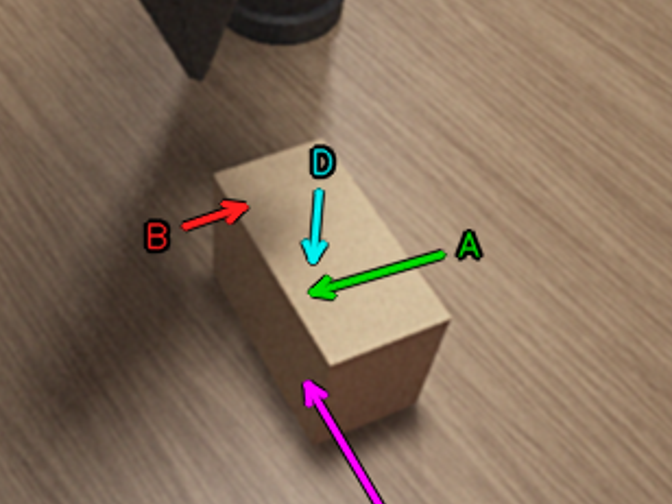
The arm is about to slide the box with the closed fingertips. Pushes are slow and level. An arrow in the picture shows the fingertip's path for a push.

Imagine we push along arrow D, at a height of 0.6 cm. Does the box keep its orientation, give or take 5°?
No
